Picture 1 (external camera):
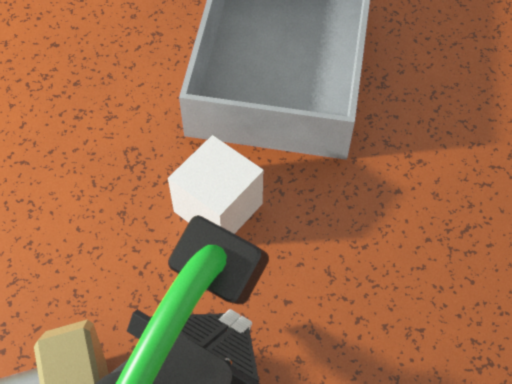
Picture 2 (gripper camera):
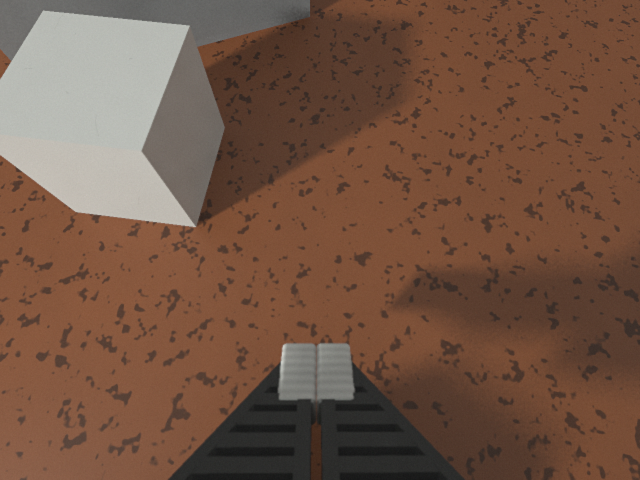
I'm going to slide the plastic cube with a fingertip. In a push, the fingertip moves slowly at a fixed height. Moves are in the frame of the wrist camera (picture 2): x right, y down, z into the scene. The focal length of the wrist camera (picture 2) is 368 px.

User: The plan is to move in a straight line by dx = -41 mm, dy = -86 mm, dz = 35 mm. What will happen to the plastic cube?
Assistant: It slides, and turns counterclockwise by about 25° (seen from above).

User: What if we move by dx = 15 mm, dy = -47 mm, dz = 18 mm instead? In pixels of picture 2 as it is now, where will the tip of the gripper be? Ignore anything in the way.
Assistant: [366, 183]

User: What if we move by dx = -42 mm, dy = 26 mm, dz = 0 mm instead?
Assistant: [152, 455]

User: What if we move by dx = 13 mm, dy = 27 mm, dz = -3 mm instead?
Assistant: [368, 467]

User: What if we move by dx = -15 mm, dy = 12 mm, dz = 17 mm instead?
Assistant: [267, 376]

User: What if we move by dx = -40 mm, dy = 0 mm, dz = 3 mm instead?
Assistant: [163, 351]

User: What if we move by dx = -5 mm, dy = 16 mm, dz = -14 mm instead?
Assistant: [294, 448]

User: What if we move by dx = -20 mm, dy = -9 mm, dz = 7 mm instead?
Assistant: [243, 314]
